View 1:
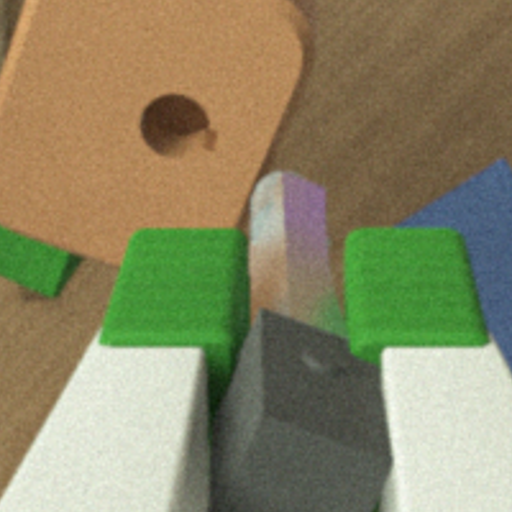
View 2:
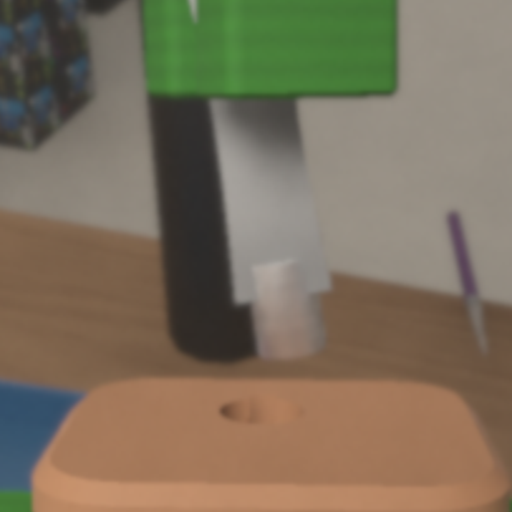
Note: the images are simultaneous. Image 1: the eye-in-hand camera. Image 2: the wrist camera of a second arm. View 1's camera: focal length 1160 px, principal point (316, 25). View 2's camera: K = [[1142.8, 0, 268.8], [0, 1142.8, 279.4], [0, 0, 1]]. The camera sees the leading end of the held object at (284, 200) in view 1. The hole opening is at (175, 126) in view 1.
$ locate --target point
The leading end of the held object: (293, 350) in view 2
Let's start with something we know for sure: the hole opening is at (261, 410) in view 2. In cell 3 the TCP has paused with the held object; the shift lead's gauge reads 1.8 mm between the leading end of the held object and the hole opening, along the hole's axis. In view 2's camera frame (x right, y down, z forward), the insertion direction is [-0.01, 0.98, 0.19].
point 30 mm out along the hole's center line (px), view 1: (117, 300)
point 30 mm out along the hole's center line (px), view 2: (264, 19)
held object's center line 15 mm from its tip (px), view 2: (267, 183)
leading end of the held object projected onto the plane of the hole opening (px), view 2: (292, 370)
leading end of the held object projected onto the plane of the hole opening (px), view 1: (284, 192)

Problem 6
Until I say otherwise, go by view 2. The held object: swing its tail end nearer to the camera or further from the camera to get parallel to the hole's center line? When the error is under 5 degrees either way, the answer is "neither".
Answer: neither

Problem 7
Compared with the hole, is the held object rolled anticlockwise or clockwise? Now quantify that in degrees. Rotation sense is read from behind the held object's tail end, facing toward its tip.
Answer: 1 degree clockwise

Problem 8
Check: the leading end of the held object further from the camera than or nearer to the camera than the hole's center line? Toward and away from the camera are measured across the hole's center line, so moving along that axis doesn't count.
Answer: further

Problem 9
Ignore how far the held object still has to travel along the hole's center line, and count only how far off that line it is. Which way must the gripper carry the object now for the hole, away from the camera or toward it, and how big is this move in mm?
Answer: Toward the camera, 12 mm.

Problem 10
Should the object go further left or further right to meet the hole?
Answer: left

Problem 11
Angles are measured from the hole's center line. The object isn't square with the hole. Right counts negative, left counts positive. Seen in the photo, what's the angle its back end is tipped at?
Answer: 9°

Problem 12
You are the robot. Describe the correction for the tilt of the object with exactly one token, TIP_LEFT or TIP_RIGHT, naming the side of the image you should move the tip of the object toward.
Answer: TIP_LEFT

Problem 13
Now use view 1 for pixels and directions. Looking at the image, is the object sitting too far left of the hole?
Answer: No

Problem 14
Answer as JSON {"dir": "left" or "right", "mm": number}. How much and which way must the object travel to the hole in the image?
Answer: {"dir": "left", "mm": 12}
